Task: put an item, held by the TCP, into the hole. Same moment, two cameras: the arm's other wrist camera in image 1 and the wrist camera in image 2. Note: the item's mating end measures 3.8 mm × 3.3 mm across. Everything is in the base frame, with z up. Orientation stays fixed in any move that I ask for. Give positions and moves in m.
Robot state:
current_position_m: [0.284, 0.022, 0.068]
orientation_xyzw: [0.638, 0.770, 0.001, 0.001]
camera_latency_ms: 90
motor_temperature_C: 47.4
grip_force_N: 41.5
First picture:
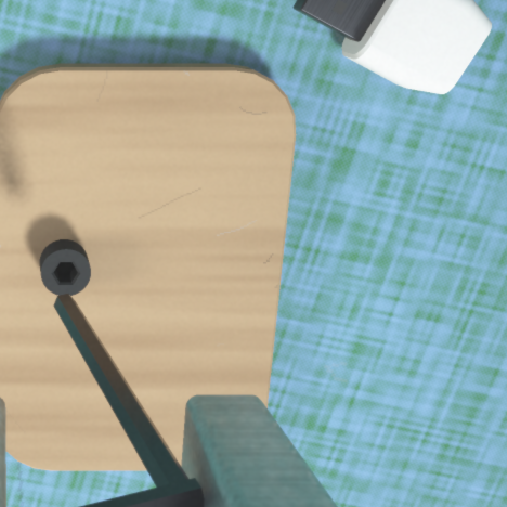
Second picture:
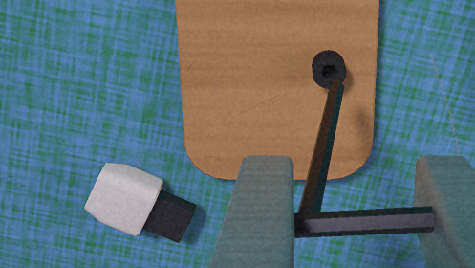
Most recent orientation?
[0.638, 0.770, 0.001, 0.001]
